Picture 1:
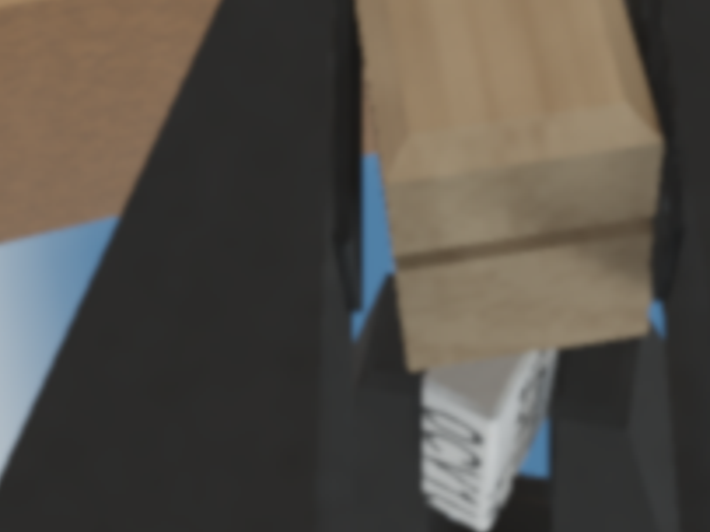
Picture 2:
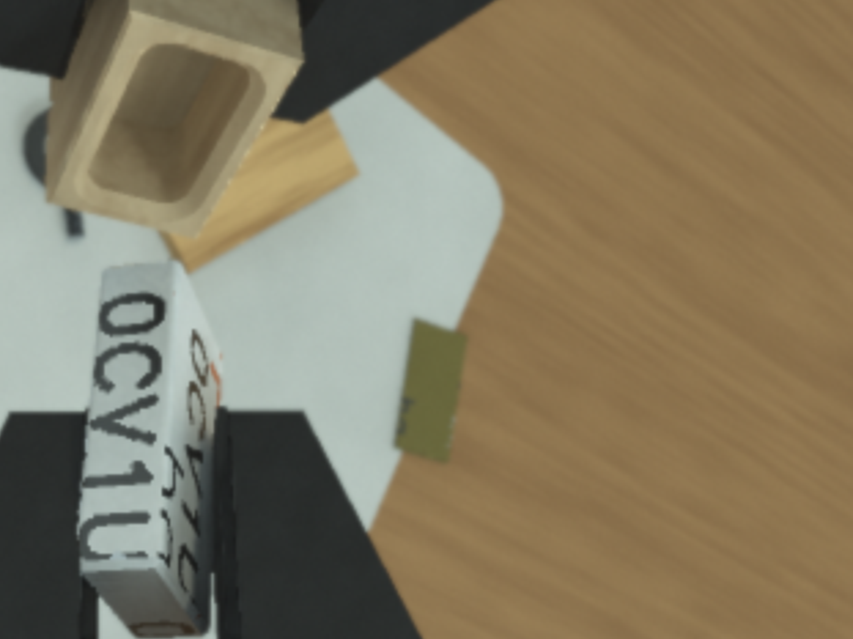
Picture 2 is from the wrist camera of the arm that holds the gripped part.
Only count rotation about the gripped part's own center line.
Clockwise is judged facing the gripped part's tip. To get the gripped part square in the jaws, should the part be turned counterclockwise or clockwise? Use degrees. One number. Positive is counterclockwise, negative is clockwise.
17

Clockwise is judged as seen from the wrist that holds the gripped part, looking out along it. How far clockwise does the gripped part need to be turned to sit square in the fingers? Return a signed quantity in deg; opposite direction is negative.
17

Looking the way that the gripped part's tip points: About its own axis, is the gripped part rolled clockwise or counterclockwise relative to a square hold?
Counterclockwise

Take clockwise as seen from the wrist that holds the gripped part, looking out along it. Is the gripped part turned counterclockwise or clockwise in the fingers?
Counterclockwise
